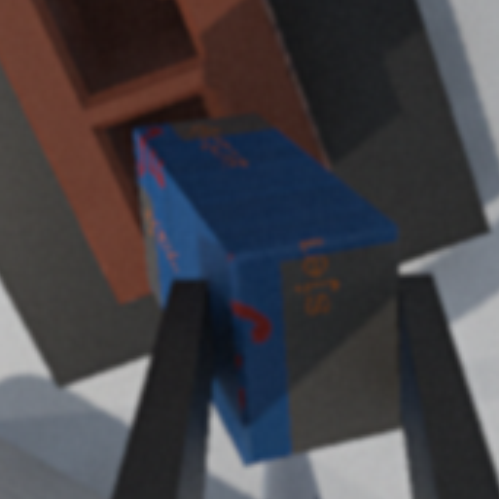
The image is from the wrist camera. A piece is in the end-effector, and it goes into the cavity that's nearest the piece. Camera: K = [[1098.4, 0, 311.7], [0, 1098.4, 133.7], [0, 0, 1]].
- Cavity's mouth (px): (186, 176)
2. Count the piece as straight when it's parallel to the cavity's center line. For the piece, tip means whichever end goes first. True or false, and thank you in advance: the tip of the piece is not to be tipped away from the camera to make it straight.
True
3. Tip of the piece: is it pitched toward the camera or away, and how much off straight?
Away, 7°
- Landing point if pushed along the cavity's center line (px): (199, 156)
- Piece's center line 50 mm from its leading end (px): (276, 290)
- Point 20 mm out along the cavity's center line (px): (187, 217)
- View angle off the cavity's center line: 24°
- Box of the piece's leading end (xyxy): [138, 116, 260, 276]
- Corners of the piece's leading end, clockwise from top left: (138, 131), (250, 116), (260, 257), (151, 276)
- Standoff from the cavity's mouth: 20.5 mm
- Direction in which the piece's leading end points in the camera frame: [-0.33, -0.24, 0.91]
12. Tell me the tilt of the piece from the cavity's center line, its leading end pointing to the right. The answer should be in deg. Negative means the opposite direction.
-13
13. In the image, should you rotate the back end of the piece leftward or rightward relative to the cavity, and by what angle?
Leftward, 13°
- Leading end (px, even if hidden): (201, 196)
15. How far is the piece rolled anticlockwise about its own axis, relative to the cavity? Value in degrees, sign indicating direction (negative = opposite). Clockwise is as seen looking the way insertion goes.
-18
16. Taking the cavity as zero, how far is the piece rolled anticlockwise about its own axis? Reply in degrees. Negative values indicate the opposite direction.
-18
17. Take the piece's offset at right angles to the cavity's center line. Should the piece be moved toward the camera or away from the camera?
away from the camera
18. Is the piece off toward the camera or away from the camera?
toward the camera
